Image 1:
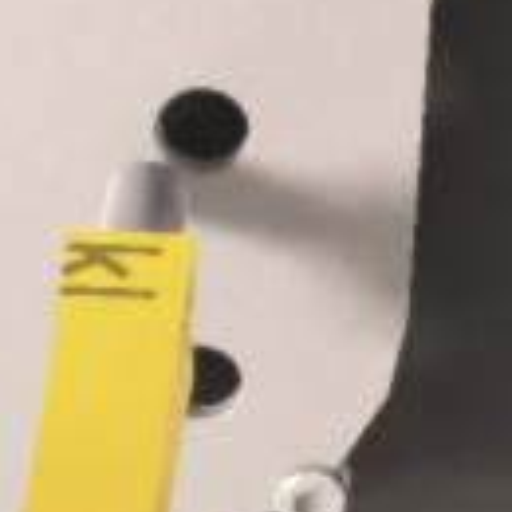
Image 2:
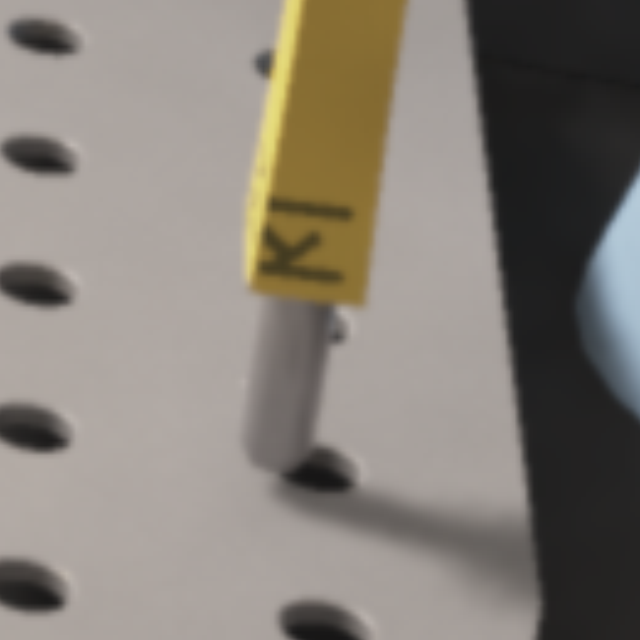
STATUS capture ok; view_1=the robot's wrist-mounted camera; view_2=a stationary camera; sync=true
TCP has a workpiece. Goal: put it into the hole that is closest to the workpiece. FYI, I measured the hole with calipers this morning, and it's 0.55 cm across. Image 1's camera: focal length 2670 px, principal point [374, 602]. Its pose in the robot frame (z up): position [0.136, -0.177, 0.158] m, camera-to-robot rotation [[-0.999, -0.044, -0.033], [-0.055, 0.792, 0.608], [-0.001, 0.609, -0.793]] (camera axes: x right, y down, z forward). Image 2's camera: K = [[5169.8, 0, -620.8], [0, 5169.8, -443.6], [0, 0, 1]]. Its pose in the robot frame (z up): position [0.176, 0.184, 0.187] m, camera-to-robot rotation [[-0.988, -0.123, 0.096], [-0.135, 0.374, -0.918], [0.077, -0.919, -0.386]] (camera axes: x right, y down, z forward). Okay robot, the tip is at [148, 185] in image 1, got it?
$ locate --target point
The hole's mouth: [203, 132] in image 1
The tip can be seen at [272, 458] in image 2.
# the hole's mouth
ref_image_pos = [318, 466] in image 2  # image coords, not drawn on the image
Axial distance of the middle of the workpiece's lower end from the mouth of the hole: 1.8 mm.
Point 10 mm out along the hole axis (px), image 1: [194, 214]
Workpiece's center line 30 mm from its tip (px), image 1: [106, 466]
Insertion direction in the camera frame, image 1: [0.00, -0.61, 0.79]
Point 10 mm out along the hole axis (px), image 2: [341, 328]
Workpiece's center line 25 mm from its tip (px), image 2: [329, 104]
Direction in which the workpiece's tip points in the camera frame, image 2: [-0.07, 0.92, 0.38]
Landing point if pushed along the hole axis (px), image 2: [268, 482]
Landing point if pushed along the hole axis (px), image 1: [150, 171]

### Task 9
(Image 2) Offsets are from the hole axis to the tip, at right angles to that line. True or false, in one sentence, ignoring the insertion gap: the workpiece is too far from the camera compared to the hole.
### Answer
False, it is not too far from the camera.

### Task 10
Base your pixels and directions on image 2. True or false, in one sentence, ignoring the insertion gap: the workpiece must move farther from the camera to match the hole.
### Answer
True, it must move farther from the camera.

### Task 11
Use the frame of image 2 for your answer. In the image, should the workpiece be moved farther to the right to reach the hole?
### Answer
Yes

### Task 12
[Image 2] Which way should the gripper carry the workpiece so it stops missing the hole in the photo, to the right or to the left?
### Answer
It should carry it to the right.
